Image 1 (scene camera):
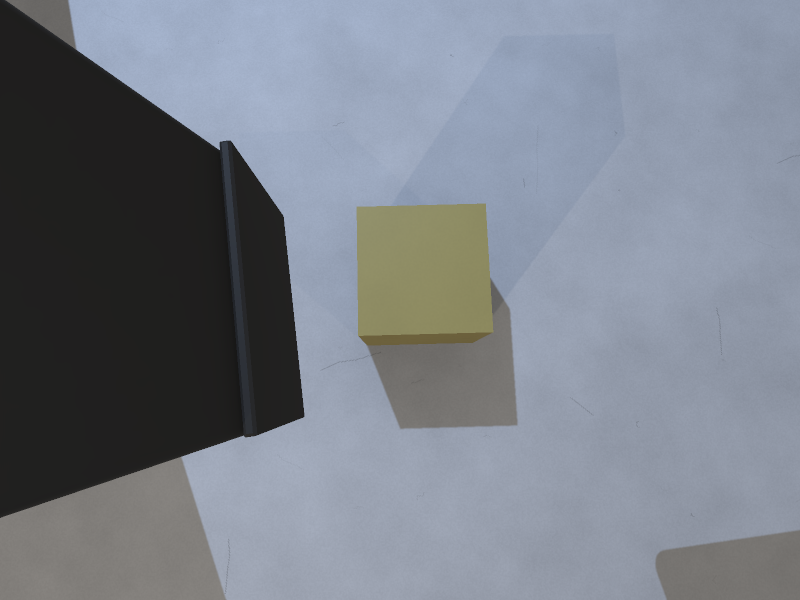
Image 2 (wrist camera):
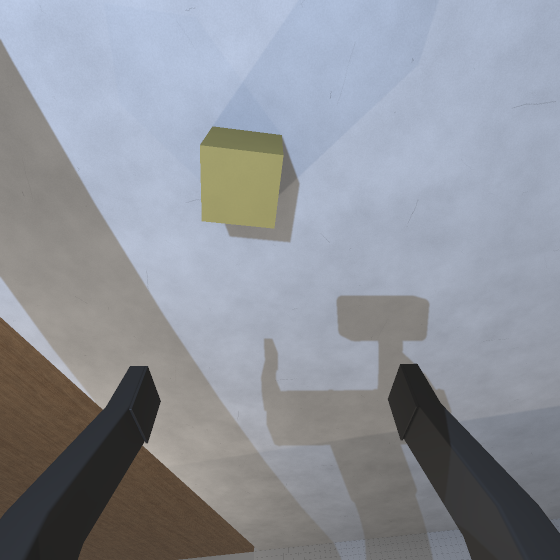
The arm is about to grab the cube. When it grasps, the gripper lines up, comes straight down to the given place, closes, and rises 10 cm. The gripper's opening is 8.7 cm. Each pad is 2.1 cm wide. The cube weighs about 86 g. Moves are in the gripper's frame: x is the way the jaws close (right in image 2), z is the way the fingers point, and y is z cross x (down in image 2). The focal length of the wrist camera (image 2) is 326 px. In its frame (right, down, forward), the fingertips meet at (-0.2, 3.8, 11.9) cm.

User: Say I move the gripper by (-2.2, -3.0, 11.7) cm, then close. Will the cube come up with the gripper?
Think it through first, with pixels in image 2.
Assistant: Open fingertips: (163, 185) and (309, 185)
Their height above the table: 4.1 cm
Way in: clear.
The fingers overlap it by 0.5 cm from their tips.
Width at the pads: 4.7 cm
Once gripped, the pads press on it about 5° from head-on.
Weight: about 86 g
Center of mass: (243, 176), 0.1 cm horizontally from the middle of where it's gripped
The pads can hold that.
Answer: Yes

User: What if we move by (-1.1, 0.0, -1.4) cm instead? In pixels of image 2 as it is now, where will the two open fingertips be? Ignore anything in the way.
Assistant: (108, 419) and (371, 417)

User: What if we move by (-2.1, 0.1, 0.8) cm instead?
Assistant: (107, 367) and (333, 365)

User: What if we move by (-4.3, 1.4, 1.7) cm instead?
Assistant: (71, 370) and (275, 369)

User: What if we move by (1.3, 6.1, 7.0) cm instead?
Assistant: (228, 347) and (361, 347)
